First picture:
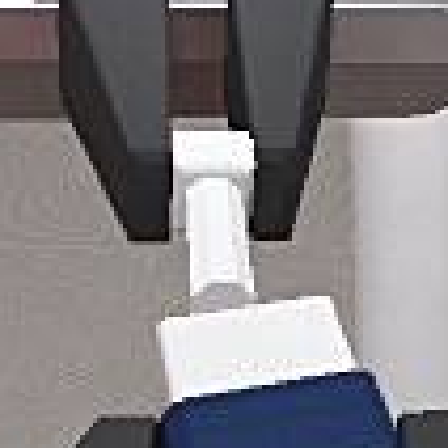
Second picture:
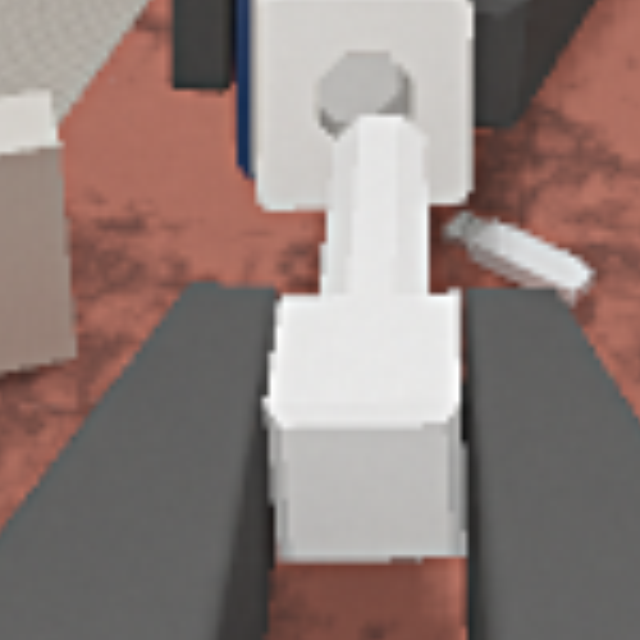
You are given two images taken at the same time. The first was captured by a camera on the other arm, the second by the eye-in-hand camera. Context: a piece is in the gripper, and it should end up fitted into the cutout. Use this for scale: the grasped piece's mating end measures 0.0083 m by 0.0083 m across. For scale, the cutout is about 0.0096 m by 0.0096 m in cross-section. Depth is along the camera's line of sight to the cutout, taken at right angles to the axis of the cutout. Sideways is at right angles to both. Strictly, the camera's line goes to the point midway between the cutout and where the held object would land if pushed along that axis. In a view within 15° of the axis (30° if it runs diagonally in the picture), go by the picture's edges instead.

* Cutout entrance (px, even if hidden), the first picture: [242, 366]
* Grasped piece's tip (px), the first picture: [222, 308]
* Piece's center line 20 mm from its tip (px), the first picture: [215, 230]
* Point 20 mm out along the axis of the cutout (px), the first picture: [211, 253]
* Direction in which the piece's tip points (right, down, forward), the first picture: [0.12, 0.39, -0.91]
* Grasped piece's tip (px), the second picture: [381, 155]
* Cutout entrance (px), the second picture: [365, 102]
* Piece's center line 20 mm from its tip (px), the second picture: [376, 286]
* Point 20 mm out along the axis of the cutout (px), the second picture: [393, 167]
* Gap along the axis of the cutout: 11 mm
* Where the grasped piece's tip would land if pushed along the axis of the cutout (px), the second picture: [366, 119]
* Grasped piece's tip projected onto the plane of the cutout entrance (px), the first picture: [241, 376]
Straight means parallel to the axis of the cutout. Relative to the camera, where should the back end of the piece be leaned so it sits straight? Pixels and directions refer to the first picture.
Toward the camera
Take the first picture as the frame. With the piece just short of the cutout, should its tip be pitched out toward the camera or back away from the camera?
Back away from the camera
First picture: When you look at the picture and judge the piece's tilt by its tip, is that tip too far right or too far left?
The tip is too far left.
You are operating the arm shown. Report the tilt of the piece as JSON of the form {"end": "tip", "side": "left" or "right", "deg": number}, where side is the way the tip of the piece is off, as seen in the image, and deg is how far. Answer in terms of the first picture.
{"end": "tip", "side": "left", "deg": 6}
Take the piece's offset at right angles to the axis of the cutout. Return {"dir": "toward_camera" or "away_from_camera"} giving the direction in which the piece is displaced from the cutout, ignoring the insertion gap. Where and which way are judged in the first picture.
{"dir": "away_from_camera"}
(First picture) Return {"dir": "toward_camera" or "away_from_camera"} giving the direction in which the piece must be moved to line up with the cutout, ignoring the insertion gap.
{"dir": "toward_camera"}
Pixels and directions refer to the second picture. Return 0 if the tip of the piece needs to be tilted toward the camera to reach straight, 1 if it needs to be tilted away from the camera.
1
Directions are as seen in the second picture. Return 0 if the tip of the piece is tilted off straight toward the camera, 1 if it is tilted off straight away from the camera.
0
